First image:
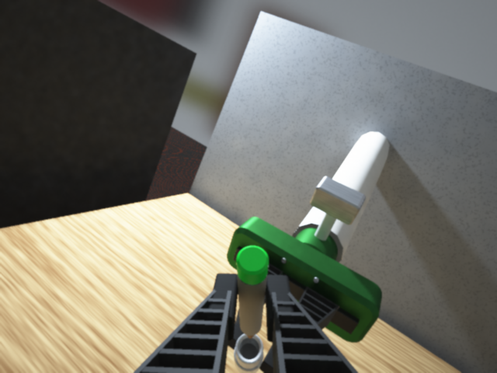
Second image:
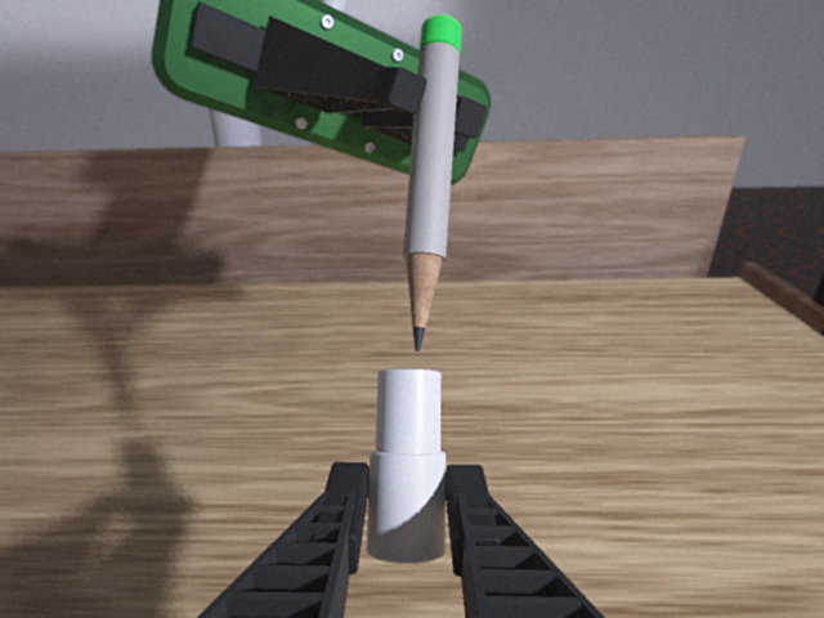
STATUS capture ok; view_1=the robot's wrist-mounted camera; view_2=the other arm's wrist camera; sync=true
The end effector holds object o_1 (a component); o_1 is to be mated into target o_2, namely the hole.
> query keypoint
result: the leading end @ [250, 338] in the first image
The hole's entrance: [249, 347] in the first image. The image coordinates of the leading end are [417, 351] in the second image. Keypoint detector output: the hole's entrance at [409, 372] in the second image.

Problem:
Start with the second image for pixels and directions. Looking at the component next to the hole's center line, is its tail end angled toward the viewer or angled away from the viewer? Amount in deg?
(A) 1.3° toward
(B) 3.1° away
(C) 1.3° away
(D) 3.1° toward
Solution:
D

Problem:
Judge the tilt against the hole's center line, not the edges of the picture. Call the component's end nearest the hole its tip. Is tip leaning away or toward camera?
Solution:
away

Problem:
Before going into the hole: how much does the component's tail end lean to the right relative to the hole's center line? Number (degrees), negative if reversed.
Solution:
3.3

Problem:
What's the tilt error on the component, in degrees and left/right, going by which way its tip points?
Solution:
3.3° left

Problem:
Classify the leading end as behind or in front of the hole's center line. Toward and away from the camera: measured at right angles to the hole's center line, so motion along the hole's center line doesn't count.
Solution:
in front

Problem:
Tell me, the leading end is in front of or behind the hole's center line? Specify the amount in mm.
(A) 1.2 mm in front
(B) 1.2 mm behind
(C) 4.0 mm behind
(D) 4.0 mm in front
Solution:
D
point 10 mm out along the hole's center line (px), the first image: [249, 344]
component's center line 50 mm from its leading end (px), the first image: [251, 309]
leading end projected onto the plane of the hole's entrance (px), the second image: [417, 370]
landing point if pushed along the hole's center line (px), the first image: [250, 340]
